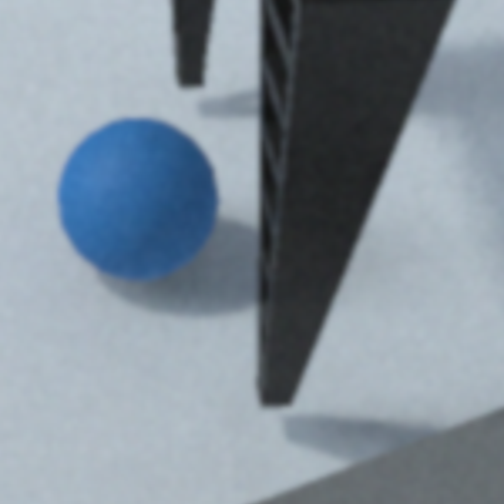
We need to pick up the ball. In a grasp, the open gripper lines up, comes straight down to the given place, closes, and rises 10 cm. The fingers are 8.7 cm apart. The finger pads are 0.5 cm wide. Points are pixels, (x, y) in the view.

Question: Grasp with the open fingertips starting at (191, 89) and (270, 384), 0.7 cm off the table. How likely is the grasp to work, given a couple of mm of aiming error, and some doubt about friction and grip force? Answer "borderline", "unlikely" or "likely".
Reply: unlikely
